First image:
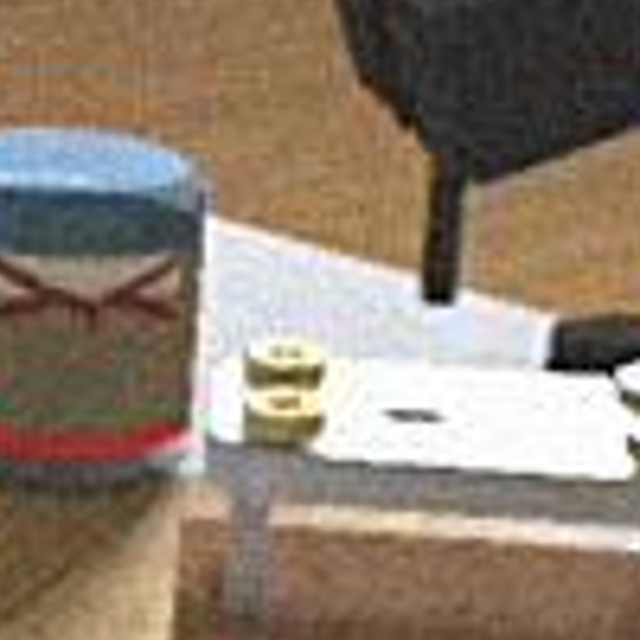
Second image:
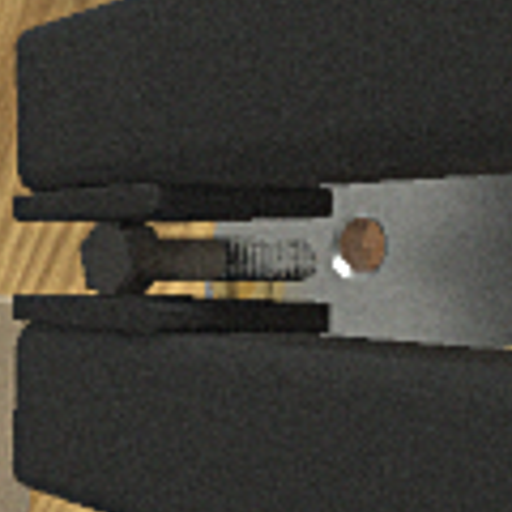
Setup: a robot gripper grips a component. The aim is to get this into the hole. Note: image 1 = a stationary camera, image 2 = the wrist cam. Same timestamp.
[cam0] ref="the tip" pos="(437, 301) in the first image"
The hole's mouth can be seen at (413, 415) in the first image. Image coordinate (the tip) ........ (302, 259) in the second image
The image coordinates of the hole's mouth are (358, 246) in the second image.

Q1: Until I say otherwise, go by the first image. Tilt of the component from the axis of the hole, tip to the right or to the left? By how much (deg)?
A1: 0°
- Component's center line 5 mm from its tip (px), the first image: (443, 234)
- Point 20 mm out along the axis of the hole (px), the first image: (436, 148)
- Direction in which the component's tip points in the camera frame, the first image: [-0.05, 0.95, 0.30]
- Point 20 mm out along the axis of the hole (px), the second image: (202, 243)
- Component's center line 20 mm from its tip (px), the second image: (126, 258)
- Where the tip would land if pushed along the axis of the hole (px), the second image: (366, 260)
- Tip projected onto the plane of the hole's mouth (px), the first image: (427, 420)
